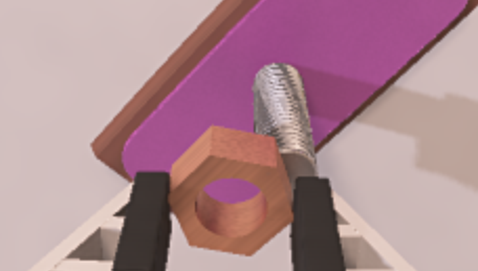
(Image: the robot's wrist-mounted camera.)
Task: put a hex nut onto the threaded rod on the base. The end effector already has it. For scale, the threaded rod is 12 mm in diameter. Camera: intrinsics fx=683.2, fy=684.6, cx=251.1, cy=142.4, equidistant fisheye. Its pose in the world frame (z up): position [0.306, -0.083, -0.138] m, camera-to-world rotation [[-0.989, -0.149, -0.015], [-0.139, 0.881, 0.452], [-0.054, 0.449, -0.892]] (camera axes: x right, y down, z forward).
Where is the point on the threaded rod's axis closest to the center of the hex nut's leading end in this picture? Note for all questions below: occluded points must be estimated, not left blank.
(286, 179)
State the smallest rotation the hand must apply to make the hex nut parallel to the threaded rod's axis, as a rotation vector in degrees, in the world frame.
[0, 0, 0]
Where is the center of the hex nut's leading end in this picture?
(232, 175)
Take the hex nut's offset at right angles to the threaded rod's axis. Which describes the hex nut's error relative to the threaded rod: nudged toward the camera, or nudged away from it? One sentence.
It's nudged toward the camera.
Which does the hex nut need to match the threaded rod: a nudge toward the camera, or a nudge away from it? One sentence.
It needs a nudge away from the camera.
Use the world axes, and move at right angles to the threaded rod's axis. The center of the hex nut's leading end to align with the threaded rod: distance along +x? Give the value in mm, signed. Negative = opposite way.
-10.0
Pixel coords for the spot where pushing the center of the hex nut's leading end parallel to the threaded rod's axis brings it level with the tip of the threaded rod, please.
(232, 173)
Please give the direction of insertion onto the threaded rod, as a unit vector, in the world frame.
[0.07, -0.05, -1.00]
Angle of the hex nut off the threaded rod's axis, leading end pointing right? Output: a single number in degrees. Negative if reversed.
0
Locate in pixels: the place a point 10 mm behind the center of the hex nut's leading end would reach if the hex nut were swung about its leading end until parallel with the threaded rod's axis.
(231, 207)
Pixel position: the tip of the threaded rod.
(286, 177)
